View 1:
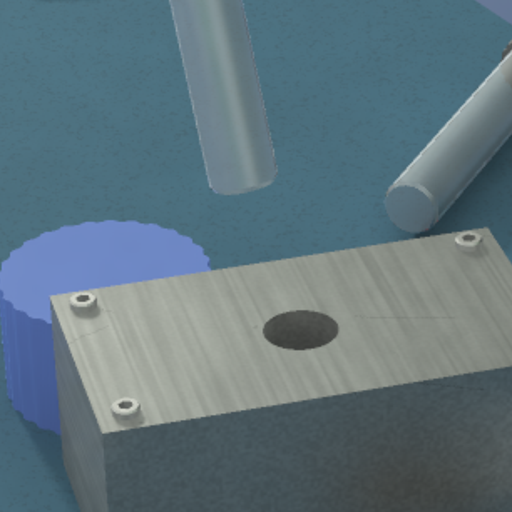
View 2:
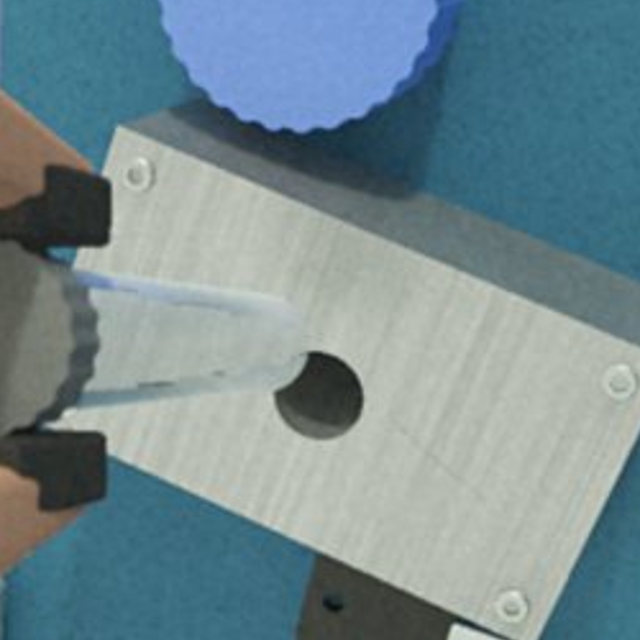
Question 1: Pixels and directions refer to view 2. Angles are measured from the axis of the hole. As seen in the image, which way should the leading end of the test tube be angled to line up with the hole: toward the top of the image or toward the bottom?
top
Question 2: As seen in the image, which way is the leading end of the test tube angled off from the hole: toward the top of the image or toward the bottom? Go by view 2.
bottom
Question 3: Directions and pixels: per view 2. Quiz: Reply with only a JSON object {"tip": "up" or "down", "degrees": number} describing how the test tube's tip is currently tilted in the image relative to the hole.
{"tip": "down", "degrees": 16}
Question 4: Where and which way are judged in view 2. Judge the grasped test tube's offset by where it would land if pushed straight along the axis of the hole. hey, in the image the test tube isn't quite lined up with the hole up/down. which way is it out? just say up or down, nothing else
up
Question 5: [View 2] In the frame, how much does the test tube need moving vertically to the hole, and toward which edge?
14.9 mm, toward the bottom edge
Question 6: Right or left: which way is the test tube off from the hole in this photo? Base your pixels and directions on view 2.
It's off to the left.
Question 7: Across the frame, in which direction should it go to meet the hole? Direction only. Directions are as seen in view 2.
right
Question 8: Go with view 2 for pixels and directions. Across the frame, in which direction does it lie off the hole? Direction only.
left
